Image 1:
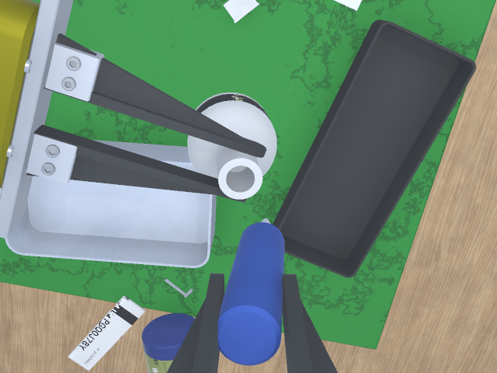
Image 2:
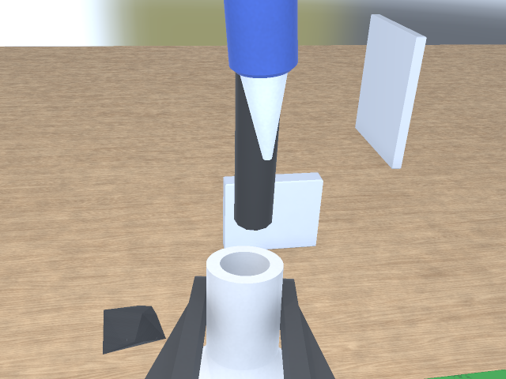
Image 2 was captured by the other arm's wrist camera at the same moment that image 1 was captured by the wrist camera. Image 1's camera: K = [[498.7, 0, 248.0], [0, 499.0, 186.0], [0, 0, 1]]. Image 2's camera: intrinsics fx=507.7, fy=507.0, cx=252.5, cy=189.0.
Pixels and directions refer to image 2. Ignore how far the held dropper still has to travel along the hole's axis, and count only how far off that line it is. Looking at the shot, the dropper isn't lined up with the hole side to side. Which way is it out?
Right

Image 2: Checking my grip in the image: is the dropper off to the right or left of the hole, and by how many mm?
Right, 4.4 mm

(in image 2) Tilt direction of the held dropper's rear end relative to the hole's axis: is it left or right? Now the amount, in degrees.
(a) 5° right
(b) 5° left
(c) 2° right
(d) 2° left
b

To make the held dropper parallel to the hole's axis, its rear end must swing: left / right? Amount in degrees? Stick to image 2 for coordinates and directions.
Right, 5°

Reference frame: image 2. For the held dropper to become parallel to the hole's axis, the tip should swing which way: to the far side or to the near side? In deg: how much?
Near side, 13°

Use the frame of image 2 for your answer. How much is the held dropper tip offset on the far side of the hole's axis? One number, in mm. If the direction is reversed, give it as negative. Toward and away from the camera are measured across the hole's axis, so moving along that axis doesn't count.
9.7

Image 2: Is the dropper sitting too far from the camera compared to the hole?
Yes
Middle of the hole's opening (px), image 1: (240, 179)
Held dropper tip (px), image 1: (265, 221)
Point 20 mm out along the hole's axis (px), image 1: (245, 199)
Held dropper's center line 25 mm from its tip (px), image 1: (262, 245)
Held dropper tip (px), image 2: (267, 158)
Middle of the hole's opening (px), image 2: (244, 263)
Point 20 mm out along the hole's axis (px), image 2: (247, 183)
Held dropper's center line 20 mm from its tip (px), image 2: (264, 78)
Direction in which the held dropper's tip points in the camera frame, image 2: [0.05, 0.83, 0.55]
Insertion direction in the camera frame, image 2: [-0.03, 0.94, 0.35]
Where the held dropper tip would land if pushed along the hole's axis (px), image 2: (263, 245)
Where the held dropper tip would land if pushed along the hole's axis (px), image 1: (258, 195)
